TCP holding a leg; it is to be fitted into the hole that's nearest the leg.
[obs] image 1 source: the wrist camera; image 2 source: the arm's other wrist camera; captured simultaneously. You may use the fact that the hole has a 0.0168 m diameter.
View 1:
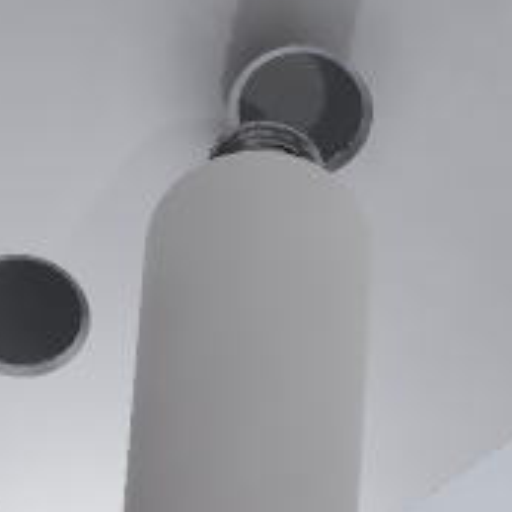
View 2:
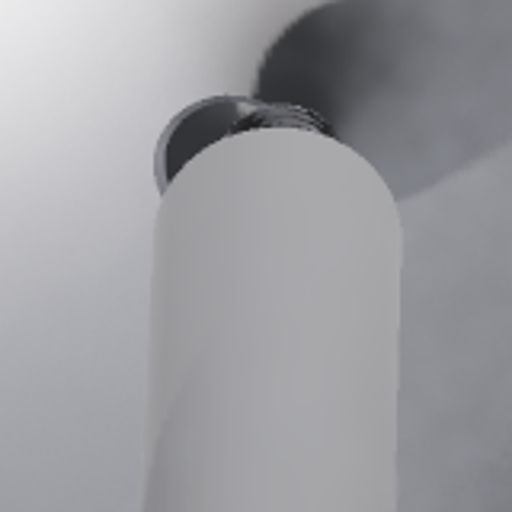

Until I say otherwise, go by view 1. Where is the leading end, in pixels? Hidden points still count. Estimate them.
x=265, y=171
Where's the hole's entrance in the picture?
x=300, y=113
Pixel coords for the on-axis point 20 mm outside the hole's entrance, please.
x=299, y=177
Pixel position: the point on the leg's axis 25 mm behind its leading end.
x=258, y=267
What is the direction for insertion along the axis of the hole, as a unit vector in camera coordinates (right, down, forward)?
[-0.04, -0.32, 0.95]
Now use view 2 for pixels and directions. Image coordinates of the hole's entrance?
x=230, y=166
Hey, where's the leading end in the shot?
x=281, y=161
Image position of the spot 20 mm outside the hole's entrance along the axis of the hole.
x=220, y=241
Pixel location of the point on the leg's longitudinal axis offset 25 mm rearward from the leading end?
x=277, y=255
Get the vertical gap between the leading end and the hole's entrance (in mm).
5.9
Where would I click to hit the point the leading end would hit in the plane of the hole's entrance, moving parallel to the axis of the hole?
x=282, y=141
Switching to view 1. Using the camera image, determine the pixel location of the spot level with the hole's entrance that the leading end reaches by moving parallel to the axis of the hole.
x=266, y=153
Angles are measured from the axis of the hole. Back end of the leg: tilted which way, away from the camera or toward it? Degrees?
Away from the camera, 2°
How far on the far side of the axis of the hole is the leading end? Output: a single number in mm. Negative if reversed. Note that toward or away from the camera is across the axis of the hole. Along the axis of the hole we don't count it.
6.0
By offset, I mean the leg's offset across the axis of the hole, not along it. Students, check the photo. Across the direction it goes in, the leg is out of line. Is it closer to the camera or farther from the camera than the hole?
Farther
